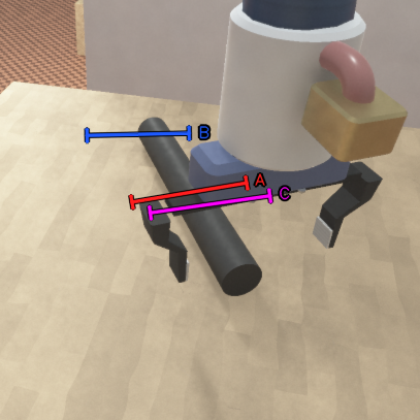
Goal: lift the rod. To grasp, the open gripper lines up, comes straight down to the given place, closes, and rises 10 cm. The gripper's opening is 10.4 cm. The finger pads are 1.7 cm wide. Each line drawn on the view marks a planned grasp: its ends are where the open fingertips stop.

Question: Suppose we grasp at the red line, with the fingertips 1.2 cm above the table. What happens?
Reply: It's held firmly, and lifts cleanly.
